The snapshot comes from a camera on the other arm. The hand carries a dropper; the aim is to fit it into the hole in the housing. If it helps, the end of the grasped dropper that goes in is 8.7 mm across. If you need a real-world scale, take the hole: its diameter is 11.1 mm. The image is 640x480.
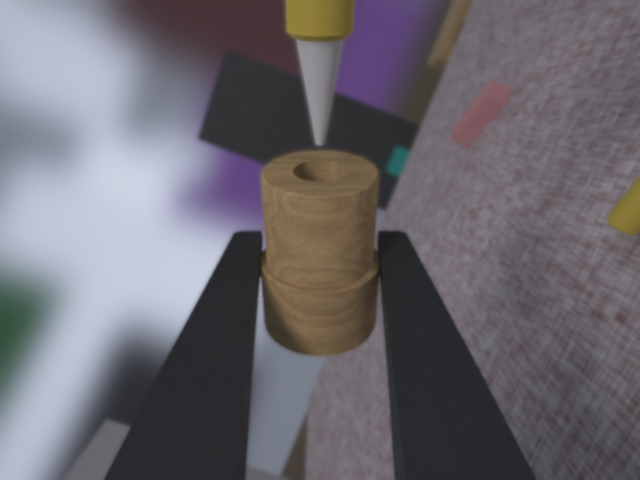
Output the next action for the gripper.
It's lined up and straight, so push it straight in.
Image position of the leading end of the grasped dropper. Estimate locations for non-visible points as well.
(319, 143)
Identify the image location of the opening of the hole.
(319, 170)
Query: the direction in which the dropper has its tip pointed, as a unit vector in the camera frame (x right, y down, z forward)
[0.00, 0.86, 0.51]
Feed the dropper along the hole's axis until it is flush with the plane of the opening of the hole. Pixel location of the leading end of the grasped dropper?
(319, 170)
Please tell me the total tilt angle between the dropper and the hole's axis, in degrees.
0
